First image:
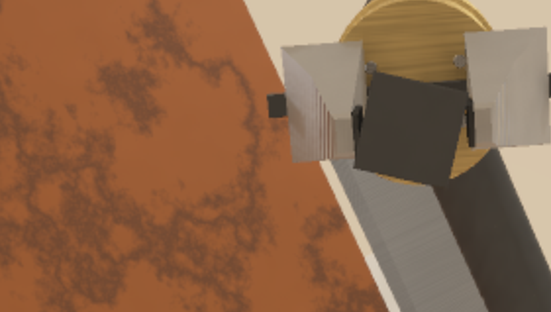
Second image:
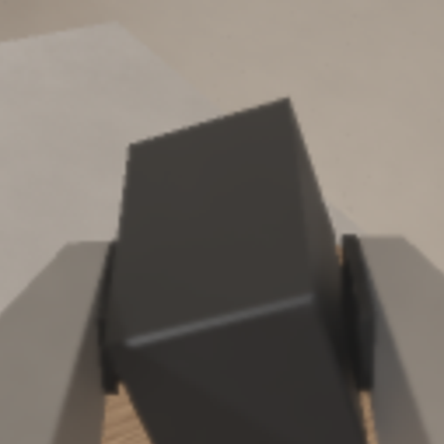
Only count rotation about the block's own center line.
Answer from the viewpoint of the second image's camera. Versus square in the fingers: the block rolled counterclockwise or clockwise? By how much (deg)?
16.6 degrees counterclockwise
